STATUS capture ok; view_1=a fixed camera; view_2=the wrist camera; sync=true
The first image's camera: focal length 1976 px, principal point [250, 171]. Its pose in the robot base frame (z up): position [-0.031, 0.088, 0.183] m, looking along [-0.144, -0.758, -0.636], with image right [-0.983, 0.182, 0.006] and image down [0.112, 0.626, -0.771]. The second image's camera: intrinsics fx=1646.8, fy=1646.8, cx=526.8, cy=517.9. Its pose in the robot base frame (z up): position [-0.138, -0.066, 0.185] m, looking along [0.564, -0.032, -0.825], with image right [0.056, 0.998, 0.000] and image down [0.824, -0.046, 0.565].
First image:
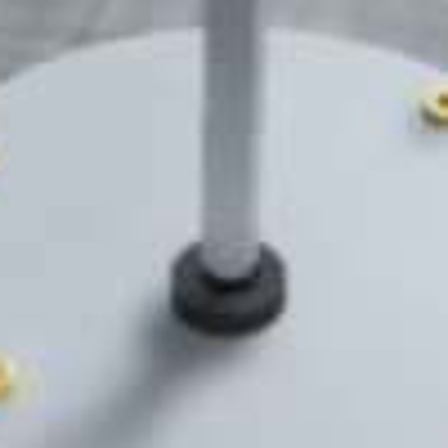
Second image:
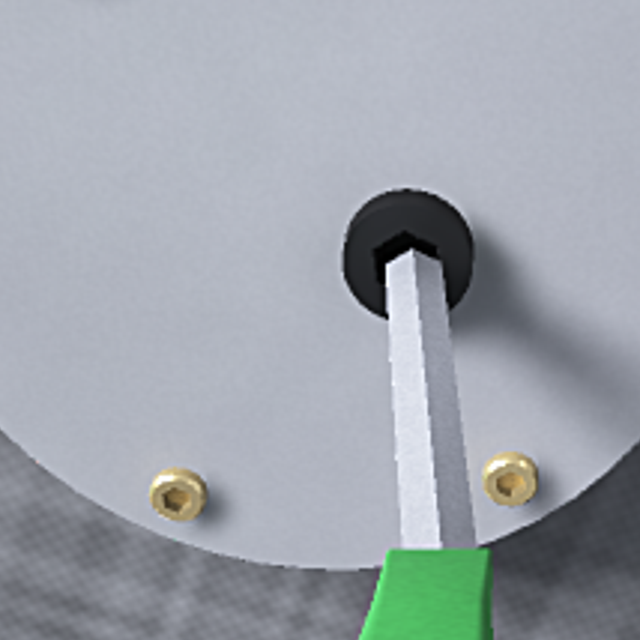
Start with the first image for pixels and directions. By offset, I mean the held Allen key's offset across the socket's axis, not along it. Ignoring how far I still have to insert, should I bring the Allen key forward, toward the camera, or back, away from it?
I should bring it back.
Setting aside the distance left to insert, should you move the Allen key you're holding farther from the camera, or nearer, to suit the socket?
Farther
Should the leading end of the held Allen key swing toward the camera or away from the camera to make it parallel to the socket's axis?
Toward
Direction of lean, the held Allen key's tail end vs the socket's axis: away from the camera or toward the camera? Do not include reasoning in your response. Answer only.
Toward
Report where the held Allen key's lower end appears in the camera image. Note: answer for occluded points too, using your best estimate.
[229, 261]
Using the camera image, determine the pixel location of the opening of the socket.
[228, 273]
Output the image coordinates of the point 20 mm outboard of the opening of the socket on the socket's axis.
[228, 142]
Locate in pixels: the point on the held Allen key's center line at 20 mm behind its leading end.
[232, 139]
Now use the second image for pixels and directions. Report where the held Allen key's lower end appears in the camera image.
[413, 276]
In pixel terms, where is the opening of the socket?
[407, 265]
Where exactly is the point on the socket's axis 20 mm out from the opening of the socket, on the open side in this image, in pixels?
[395, 355]
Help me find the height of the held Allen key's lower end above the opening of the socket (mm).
2.8 mm
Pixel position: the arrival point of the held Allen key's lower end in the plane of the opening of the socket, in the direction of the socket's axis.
[415, 265]
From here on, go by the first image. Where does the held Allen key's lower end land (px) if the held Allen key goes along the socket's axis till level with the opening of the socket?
[229, 278]
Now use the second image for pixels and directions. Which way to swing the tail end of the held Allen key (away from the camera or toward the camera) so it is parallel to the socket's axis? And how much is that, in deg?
Away, 1 degree
